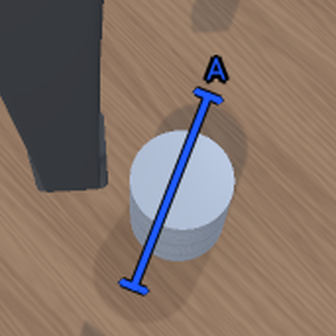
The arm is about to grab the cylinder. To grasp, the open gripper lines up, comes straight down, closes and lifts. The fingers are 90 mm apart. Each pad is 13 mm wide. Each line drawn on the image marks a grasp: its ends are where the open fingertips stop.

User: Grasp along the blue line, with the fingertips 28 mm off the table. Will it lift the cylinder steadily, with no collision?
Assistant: Yes
